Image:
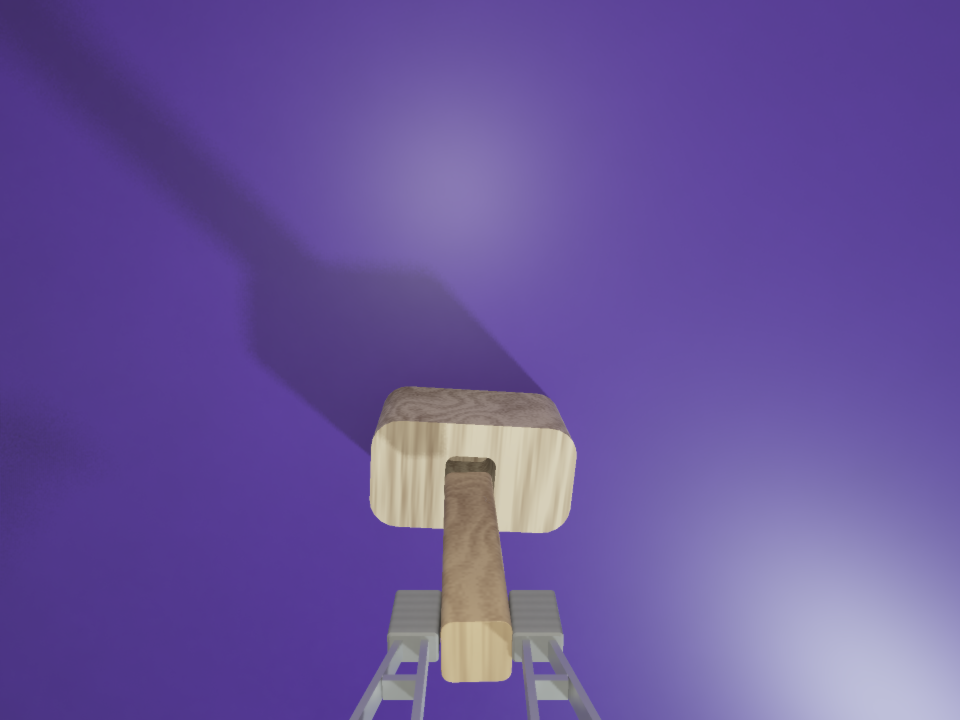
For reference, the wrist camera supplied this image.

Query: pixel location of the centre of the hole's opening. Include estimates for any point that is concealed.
x=469, y=480

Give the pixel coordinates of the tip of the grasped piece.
x=468, y=493

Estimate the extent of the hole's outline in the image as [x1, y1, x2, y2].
[443, 455, 496, 504]

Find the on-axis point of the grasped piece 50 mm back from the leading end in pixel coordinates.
x=473, y=592

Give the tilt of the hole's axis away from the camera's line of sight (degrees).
26°

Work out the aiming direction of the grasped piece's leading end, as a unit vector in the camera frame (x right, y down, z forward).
[-0.03, -0.27, 0.96]

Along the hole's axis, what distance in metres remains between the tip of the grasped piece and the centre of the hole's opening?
0.0116 m

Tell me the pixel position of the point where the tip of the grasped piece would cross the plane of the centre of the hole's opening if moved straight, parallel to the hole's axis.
x=467, y=477

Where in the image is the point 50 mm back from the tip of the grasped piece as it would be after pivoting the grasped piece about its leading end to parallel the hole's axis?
x=473, y=592

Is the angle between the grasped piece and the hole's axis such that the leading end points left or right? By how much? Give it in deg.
0°

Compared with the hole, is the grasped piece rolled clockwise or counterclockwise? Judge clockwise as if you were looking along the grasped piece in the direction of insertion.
counterclockwise

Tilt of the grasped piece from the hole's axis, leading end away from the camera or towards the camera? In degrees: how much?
0°
